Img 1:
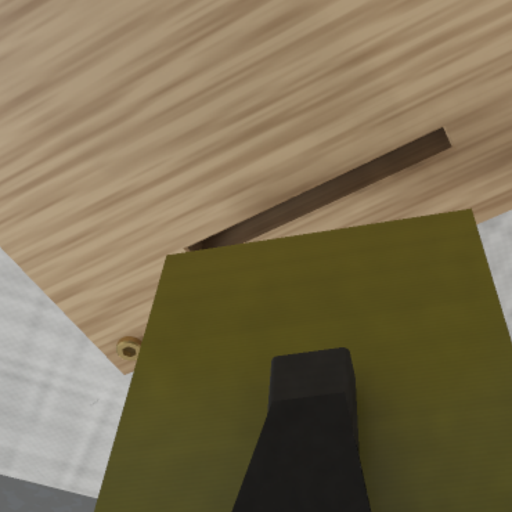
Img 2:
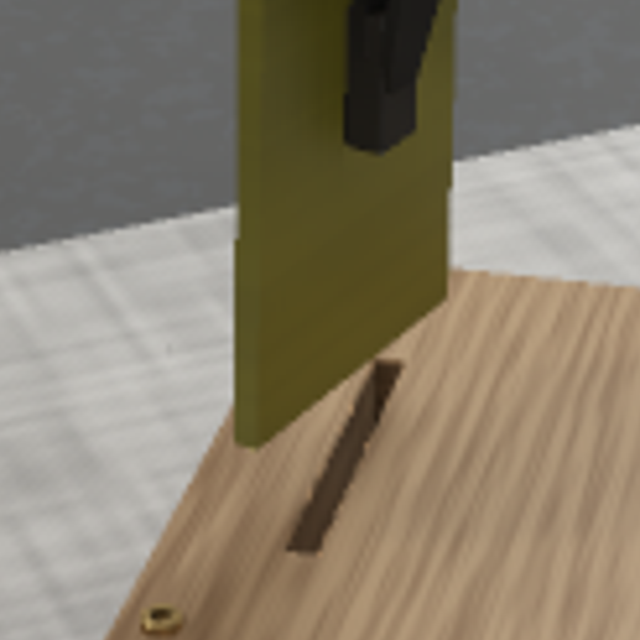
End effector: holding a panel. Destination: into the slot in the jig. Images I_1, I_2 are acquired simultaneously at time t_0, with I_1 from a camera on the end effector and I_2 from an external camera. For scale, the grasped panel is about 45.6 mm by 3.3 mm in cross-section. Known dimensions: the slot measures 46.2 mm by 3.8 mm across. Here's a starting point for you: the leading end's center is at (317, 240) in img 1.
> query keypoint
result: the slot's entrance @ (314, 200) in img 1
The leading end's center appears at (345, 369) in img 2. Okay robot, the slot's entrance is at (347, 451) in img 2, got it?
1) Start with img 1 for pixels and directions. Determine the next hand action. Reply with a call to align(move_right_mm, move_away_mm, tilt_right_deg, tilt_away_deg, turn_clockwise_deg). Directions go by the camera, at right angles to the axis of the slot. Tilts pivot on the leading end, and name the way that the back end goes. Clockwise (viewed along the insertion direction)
align(-0.2, 0.1, 2, 1, -17)
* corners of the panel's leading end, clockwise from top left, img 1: (166, 254), (471, 207), (472, 226), (173, 271)
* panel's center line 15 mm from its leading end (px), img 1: (317, 303)
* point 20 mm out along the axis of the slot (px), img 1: (318, 275)
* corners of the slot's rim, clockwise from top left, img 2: (375, 359), (403, 362), (315, 553), (284, 549)
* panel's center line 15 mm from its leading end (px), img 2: (347, 258)
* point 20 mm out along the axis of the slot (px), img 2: (345, 307)
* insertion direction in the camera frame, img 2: [0.01, 0.94, 0.33]
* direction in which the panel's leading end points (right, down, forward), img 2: [-0.02, 0.95, 0.31]
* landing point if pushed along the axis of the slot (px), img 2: (346, 452)
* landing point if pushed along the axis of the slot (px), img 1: (315, 200)
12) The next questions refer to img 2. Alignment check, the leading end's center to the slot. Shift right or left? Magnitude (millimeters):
right, 0.1 mm
